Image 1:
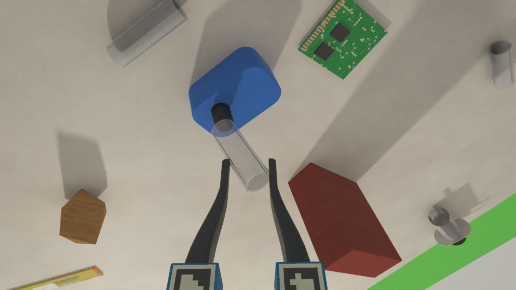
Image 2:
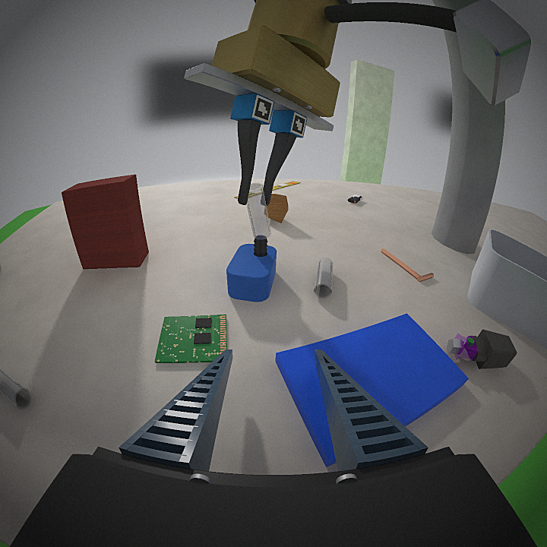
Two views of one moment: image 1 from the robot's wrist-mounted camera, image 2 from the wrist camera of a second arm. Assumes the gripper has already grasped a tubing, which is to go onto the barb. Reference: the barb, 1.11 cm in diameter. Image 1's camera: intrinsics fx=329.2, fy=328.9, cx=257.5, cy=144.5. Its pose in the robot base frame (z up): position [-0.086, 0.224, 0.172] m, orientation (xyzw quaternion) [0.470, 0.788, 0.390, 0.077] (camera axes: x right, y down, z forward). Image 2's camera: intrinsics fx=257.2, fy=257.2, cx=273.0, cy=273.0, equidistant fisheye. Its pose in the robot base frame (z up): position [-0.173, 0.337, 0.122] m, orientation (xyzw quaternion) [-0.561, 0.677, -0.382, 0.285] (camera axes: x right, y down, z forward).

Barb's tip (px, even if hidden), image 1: [225, 126]
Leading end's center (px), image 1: [222, 129]
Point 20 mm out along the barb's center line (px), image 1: [231, 151]
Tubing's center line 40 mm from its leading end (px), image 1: [257, 180]
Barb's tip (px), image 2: [260, 237]
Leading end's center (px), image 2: [262, 234]
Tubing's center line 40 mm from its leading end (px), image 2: [253, 188]
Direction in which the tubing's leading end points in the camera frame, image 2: [0.14, 0.73, 0.67]
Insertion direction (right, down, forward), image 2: [-0.04, 0.84, 0.55]
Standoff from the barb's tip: 1.8 mm
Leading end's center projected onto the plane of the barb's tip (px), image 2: [262, 236]
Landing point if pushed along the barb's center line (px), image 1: [222, 126]

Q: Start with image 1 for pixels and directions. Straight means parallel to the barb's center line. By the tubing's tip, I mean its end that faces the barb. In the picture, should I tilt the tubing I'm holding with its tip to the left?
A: No

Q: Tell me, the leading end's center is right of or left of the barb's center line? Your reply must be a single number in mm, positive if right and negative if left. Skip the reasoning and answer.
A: -1.7

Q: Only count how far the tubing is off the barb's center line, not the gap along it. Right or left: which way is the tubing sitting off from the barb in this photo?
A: left

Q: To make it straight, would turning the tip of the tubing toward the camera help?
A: No

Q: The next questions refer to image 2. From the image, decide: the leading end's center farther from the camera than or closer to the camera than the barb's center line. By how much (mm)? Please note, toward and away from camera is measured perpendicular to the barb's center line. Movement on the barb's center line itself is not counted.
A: Farther, 1.2 mm

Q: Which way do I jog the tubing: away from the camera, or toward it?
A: toward
